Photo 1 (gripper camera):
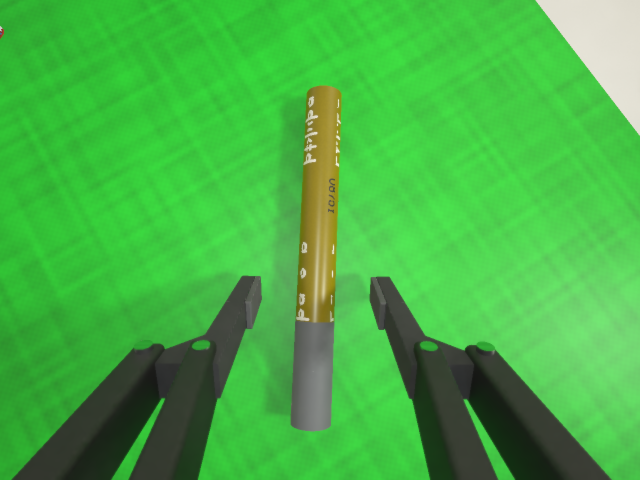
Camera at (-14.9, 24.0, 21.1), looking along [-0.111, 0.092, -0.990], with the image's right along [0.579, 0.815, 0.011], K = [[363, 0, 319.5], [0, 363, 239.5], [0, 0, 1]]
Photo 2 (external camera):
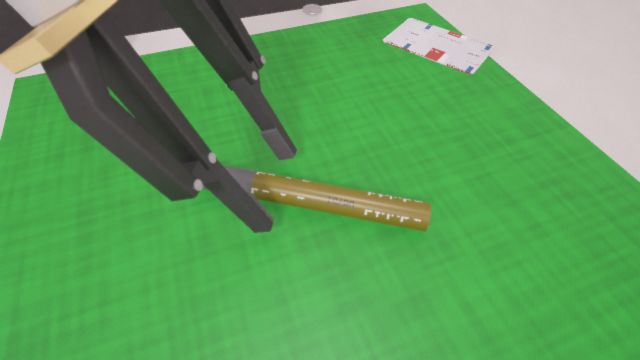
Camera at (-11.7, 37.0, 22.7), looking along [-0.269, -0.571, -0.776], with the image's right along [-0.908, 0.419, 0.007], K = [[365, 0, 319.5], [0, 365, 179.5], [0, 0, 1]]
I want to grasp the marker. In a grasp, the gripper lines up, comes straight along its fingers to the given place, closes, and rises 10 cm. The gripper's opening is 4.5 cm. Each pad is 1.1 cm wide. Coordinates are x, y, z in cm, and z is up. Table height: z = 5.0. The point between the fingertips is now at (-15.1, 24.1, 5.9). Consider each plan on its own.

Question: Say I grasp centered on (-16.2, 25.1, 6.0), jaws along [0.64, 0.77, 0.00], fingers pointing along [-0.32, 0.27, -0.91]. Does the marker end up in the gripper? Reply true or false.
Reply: true

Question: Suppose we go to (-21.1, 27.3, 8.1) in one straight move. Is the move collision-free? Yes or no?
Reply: Yes

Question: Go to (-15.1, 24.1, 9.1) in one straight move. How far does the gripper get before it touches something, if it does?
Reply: All the way

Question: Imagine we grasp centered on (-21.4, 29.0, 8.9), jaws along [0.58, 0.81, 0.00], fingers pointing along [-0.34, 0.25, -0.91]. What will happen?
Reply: The fingers miss it, and close on air.

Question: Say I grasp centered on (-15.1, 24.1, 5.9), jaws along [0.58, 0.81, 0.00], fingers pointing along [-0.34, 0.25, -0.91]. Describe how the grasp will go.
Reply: It's held firmly, and lifts cleanly.

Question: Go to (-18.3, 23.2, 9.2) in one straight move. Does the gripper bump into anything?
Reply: No.

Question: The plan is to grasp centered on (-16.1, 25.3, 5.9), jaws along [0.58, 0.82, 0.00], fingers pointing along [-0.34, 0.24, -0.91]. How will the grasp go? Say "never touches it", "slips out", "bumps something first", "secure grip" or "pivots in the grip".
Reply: secure grip

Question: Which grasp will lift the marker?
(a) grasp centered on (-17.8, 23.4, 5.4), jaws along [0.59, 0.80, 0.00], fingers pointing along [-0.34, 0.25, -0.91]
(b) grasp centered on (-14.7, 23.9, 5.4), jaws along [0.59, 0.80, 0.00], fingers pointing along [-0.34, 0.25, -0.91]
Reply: (b)

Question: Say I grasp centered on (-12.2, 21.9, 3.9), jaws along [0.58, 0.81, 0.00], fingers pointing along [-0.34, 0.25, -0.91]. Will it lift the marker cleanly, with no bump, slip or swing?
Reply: No.

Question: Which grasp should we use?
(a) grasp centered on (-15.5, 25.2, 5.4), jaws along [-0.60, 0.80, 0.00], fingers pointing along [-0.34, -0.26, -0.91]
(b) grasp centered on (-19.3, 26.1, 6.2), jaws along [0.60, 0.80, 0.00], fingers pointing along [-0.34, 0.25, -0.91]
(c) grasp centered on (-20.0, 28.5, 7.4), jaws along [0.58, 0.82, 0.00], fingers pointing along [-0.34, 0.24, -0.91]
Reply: (b)

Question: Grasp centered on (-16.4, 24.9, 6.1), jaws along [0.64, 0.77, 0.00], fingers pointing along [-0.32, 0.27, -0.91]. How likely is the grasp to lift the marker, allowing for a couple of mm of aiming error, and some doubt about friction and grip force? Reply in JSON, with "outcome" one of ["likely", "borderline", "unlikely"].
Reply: {"outcome": "borderline"}
